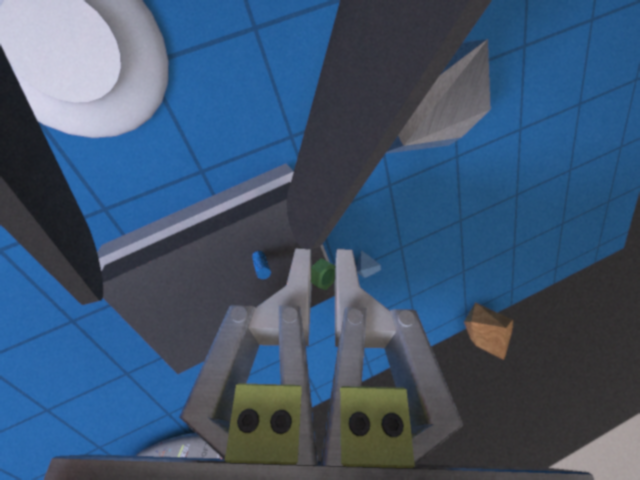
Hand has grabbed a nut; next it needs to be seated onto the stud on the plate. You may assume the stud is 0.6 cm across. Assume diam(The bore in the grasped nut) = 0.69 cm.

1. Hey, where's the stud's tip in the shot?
(263, 273)
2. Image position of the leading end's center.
(318, 271)
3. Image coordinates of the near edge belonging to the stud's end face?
(261, 268)
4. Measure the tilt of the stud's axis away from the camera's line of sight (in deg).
34°
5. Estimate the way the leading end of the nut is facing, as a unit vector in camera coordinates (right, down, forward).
[-0.70, -0.36, 0.62]
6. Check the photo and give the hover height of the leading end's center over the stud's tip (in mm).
18.1 mm
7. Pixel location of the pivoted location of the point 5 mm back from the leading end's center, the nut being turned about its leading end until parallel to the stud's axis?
(322, 278)
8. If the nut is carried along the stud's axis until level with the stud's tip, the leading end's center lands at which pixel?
(305, 248)
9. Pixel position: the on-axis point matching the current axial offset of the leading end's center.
(271, 299)
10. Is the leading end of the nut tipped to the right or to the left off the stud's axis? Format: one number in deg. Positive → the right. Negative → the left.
-25
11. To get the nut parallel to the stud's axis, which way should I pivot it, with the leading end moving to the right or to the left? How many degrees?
right, 25°
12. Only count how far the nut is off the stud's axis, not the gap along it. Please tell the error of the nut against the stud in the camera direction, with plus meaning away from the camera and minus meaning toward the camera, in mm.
-3.2 mm
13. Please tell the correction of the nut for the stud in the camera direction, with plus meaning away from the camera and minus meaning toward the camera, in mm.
+3.2 mm
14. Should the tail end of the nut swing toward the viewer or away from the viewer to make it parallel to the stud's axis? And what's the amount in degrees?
toward, 10°
